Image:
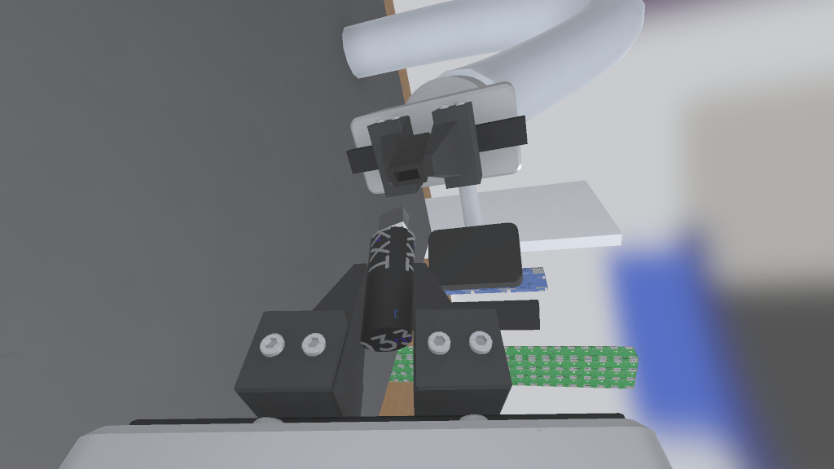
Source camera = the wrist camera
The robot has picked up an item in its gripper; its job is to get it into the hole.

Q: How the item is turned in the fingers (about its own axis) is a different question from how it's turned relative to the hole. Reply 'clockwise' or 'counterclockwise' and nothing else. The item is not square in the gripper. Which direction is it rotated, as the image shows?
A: counterclockwise

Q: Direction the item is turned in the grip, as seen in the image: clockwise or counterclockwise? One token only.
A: counterclockwise

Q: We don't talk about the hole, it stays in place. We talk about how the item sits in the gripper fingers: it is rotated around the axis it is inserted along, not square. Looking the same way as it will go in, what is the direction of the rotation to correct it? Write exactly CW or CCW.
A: CW

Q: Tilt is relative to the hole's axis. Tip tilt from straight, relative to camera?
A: 5° away from the camera.

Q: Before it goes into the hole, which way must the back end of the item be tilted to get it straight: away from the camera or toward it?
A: The back end must be tilted 5° away from the camera.

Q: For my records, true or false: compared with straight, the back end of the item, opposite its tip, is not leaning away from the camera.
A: True

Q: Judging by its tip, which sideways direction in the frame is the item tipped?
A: Left

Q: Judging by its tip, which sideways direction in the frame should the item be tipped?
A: Right

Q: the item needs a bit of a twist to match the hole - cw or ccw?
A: cw

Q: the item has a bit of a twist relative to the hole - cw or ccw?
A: ccw

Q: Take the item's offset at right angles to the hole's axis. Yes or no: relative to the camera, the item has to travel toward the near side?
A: Yes

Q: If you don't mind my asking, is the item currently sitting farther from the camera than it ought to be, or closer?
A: farther
